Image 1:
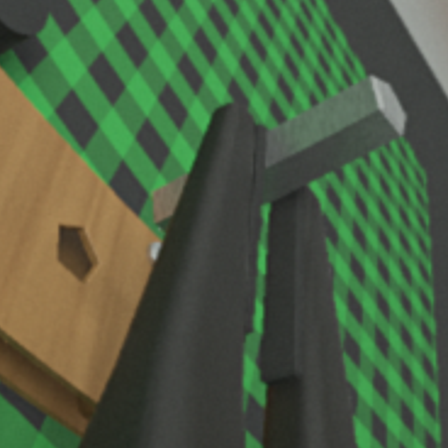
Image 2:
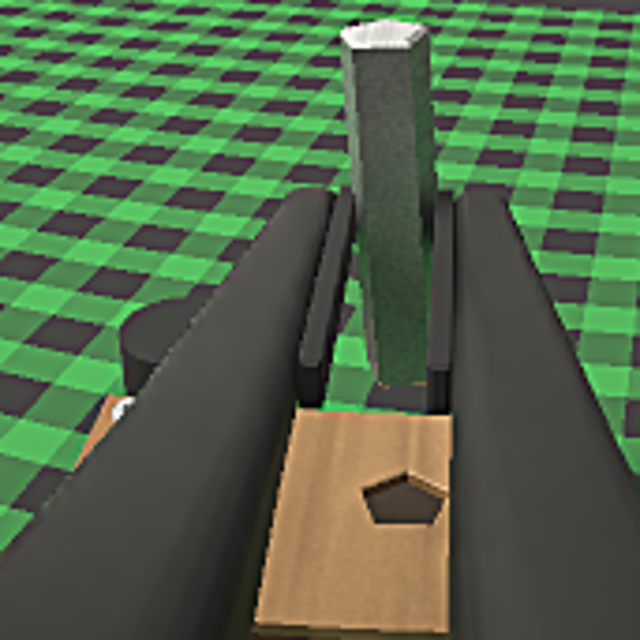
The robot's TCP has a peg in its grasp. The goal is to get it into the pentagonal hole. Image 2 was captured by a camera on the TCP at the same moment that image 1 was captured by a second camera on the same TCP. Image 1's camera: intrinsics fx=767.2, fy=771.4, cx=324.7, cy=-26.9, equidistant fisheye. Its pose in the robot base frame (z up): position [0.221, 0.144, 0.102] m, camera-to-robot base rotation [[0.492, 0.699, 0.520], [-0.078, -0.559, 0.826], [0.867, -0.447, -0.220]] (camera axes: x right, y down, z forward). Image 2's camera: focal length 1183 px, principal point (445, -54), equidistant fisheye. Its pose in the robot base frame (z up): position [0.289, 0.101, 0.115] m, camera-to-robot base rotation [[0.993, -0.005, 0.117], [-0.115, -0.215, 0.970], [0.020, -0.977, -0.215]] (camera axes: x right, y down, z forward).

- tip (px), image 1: (167, 217)
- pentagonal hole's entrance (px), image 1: (78, 252)
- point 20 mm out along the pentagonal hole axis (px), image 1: (163, 218)
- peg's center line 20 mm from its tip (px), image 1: (262, 170)
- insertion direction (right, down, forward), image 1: [-0.87, 0.45, 0.22]
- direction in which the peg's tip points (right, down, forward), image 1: [-0.83, 0.50, 0.25]
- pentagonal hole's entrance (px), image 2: (405, 499)
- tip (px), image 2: (406, 369)
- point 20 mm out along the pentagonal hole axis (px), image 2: (406, 376)
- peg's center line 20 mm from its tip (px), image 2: (396, 226)
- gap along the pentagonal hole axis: 21 mm
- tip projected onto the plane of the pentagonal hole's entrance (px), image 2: (406, 499)
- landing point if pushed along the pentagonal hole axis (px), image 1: (78, 252)
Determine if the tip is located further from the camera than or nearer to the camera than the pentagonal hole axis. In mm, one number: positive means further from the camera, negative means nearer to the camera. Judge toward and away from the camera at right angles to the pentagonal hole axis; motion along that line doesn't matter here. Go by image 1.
0
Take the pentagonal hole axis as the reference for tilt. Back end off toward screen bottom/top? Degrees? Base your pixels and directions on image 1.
Toward screen top, 3°
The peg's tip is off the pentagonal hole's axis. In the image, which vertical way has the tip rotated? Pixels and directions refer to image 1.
Down
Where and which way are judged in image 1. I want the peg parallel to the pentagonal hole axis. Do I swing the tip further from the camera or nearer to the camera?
nearer
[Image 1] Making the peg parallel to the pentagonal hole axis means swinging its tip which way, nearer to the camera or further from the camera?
nearer
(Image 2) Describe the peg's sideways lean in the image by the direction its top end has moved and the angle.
Left, 4°
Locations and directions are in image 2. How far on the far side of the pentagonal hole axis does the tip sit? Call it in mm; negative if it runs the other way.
0
